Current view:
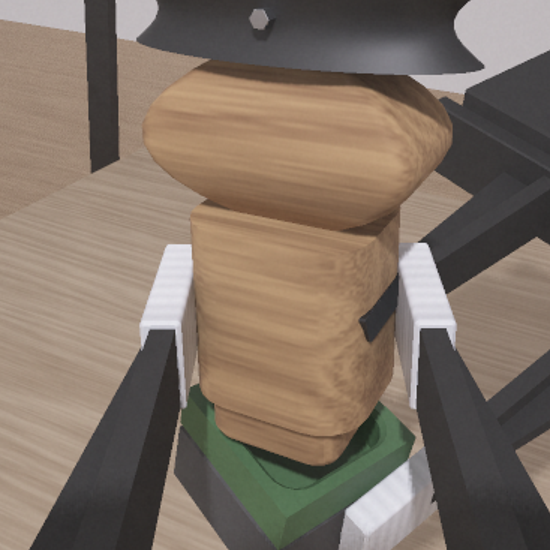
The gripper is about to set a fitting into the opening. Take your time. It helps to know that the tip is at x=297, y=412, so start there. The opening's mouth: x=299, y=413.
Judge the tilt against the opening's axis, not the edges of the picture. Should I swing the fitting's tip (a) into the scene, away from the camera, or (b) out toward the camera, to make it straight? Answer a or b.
a

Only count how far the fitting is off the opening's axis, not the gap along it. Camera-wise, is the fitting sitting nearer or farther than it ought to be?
nearer

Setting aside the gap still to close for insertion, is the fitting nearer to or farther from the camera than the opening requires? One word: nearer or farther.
nearer

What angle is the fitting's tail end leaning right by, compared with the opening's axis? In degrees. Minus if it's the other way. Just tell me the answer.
-11.5

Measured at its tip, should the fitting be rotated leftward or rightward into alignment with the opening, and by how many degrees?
Leftward, 11.5°

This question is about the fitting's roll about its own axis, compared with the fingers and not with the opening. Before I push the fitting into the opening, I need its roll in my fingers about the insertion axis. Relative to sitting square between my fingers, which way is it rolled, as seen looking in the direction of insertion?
Clockwise

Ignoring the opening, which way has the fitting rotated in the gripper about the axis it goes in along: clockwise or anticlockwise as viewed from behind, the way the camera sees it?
clockwise

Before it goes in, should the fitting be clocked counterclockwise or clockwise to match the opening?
clockwise

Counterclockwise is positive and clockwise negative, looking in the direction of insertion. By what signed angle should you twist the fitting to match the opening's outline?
-24.0°
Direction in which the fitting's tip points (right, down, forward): [0.01, 0.94, 0.35]
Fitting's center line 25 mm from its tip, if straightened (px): x=324, y=300
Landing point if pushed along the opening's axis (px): x=294, y=425
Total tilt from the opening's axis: 14.9°
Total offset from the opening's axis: 3 mm
